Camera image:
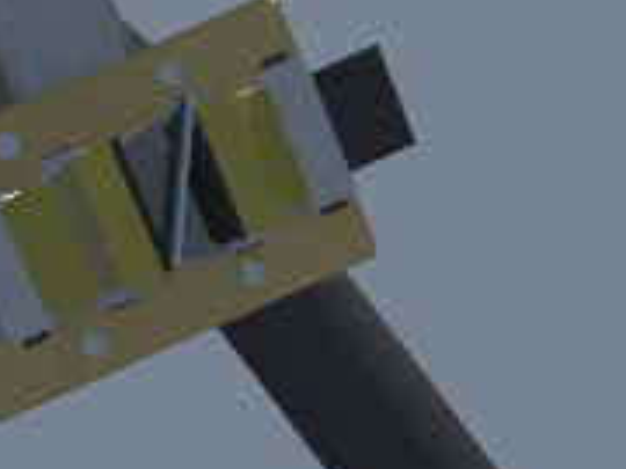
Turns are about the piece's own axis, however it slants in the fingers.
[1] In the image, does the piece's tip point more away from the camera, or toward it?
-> Toward
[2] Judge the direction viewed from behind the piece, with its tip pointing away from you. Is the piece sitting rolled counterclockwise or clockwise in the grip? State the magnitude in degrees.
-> Counterclockwise, 29°
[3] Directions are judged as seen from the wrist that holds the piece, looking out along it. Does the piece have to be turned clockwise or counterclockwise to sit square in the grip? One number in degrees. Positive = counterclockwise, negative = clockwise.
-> -29
